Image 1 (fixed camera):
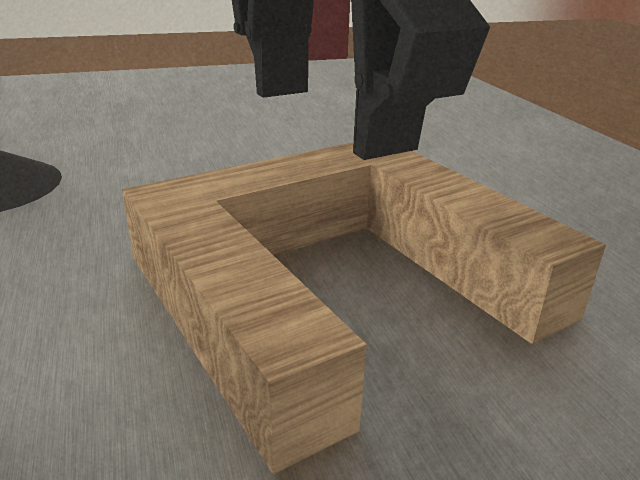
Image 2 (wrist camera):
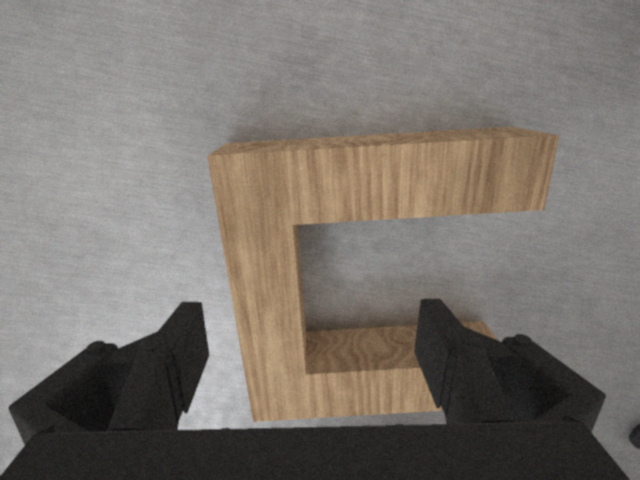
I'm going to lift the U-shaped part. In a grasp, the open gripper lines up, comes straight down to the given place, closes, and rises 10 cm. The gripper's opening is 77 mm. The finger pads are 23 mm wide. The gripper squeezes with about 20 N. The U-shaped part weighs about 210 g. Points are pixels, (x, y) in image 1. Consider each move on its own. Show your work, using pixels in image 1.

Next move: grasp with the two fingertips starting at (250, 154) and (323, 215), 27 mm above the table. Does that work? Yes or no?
Way in: clear.
The fingers overlap it by 7 mm from their tips.
Width at the pads: 30 mm
Once gripped, the pads press on it head-on.
Weight: about 210 g
Center of mass: (329, 239), 40 mm horizontally from the middle of where it's gripped
The pads can hold that.
Answer: Yes

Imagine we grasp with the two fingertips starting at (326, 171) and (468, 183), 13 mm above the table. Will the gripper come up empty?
Way in: clear.
The fingers overlap it by 21 mm from their tips.
They meet a corner or a slope.
That's too steep for friction to hold.
Answer: Yes.

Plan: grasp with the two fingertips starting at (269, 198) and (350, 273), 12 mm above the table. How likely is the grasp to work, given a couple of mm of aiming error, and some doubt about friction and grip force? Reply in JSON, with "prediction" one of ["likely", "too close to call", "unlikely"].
Way in: clear.
The fingers overlap it by 22 mm from their tips.
Width at the pads: 29 mm
Once gripped, the pads press on it head-on.
Weight: about 210 g
Center of mass: (329, 239), 40 mm horizontally from the middle of where it's gripped
The pads can hold that.
Answer: {"prediction": "likely"}

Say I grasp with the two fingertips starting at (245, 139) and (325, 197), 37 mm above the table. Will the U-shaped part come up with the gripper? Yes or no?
Way in: clear.
Between the pads: nothing. They close 3 mm short of it.
Answer: No

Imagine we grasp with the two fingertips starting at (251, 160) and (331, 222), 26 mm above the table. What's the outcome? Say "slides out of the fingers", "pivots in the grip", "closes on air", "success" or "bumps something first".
Way in: clear.
The fingers overlap it by 8 mm from their tips.
Width at the pads: 29 mm
Once gripped, the pads press on it head-on.
Weight: about 210 g
Center of mass: (329, 239), 40 mm horizontally from the middle of where it's gripped
The pads can hold that.
Answer: success

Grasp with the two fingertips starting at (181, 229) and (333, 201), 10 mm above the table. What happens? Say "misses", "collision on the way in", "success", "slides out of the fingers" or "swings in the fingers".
Way in: a finger hits the U-shaped part at (180, 194).
Answer: collision on the way in
